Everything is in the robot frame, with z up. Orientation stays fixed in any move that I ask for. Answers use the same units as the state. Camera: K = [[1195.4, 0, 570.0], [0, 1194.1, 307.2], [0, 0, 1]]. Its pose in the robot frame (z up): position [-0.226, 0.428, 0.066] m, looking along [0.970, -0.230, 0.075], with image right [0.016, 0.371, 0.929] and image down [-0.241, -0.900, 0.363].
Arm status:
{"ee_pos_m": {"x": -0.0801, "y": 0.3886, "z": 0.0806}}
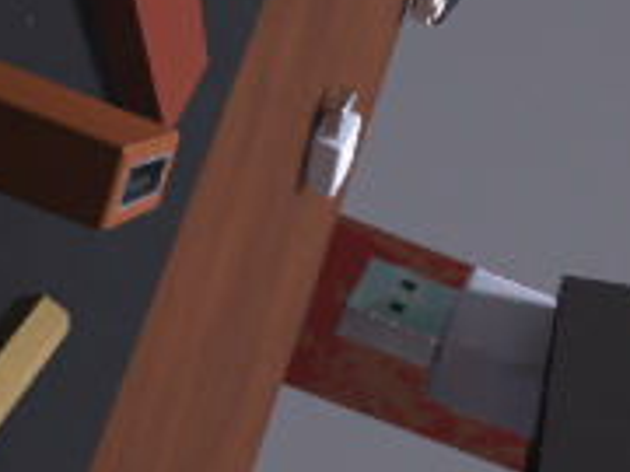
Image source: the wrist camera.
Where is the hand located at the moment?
{"x": -0.0801, "y": 0.3886, "z": 0.0806}
